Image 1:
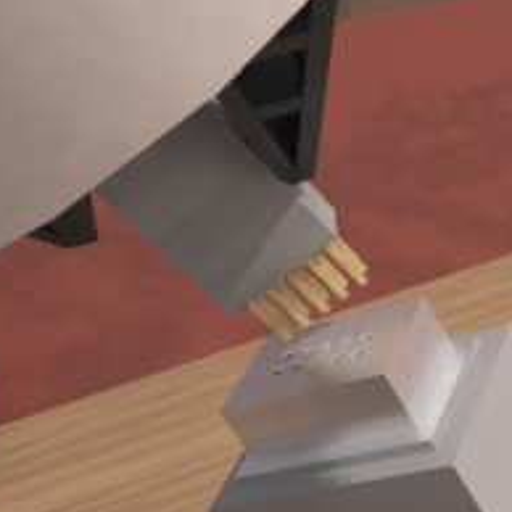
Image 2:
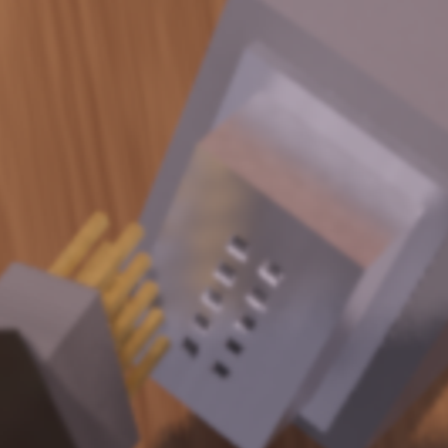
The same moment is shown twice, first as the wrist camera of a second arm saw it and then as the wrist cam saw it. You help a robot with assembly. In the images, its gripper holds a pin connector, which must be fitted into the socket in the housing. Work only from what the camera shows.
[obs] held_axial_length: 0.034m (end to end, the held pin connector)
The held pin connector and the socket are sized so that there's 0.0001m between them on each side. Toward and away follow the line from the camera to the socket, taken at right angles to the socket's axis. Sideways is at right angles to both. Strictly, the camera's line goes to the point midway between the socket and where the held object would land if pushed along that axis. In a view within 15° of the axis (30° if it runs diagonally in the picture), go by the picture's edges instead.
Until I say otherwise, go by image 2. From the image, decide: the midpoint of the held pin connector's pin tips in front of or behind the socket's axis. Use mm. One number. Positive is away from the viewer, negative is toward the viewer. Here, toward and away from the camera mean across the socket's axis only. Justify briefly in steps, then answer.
Image 2: tip at (134, 280), socket at (229, 311)
Image 1: tip at (326, 304), socket at (321, 353)
Let g be the gap along the axis, d the offset away from image 2's camera, and s the offset downward in image 2
s ≈ -5.4 mm
In image 2 it looks 2.9 mm out along the axis: 0.76 g + 0.65 d + 0.02 s = 2.9
In image 1 it looks 3.2 mm across the axis (right is positive): -0.58 d - 0.81 s = 3.2
Solving: g = 2.2 mm, d = 2.0 mm
Final answer: 2.0
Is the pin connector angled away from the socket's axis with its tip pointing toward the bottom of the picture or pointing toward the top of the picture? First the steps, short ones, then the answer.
Tip at (134, 280)
10 mm back along its center line: (46, 395)
If it were straight, that would be at (34, 368)
The difference has a component of 28.1 px toward the bottom of the picture
At about 16.96 px/mm, that's 28.1 / 16.96 = 1.7 mm
Its back end leans asin(1.7 / 10) = 10° that way, so its tip points toward the top of the picture
Final answer: Up
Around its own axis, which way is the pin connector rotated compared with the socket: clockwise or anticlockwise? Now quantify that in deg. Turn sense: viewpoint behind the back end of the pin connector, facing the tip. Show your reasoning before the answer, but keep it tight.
Across its tip, its midline runs from (112, 273) to (157, 287)
Matched to the socket, that would run from (112, 266) to (157, 294)
So it's rolled about 23° anticlockwise
Final answer: 23° anticlockwise
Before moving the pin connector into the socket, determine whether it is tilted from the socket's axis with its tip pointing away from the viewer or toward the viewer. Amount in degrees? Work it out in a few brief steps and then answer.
Tip at (134, 280)
10 mm back along its center line: (46, 395)
If it were straight, that would be at (34, 368)
The difference has a component of 12.8 px away from the viewer
At about 9.67 px/mm, that's 12.8 / 9.67 = 1.3 mm
Its back end leans asin(1.3 / 10) = 7° that way, so its tip points toward the viewer
Final answer: 7° toward
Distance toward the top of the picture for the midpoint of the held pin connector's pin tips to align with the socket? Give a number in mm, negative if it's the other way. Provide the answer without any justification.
-5.4
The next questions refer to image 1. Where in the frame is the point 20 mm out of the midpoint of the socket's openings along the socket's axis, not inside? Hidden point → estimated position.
(215, 191)
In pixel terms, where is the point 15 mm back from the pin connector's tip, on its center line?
(224, 204)
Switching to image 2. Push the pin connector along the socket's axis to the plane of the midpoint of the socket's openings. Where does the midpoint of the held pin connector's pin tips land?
(155, 261)
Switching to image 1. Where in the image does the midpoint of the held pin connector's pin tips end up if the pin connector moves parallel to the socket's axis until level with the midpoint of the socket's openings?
(337, 321)
